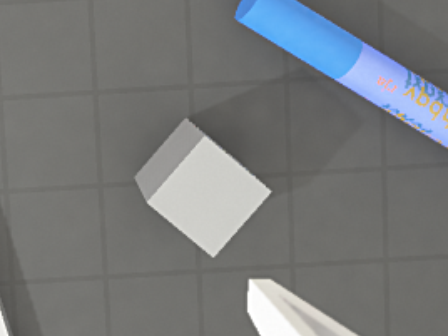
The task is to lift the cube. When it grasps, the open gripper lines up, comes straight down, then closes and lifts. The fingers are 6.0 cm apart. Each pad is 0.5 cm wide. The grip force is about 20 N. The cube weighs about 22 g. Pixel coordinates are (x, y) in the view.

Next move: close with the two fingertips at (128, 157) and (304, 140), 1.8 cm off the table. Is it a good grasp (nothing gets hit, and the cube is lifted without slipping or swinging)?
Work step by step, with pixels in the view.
Way in: clear.
The fingers overlap it by 1.1 cm from their tips.
They meet a corner or a slope.
That's too steep for friction to hold.
Answer: No.
